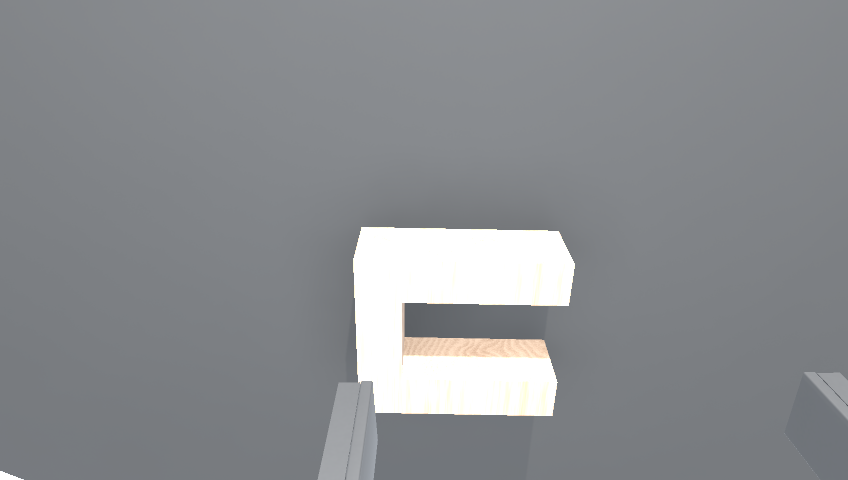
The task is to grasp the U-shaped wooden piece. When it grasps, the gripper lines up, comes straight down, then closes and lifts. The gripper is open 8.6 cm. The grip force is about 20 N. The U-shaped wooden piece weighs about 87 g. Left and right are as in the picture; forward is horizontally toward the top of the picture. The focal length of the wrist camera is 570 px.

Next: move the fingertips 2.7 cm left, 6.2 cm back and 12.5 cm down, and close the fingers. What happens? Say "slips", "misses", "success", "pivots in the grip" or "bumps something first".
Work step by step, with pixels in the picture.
Open fingertips: (344, 321) and (534, 317)
Their height above the table: 2.1 cm
Way in: clear.
The fingers overlap it by 1.2 cm from their tips.
Width at the pads: 1.9 cm
Once gripped, the pads press on it head-on.
Weight: about 87 g
Center of mass: (443, 322), 2.9 cm horizontally from the middle of where it's gripped
The pads can hold that.
Answer: success

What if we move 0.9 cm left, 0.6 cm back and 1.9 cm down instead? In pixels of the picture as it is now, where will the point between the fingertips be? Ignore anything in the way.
(522, 369)

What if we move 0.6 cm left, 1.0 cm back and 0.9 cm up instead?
(556, 475)
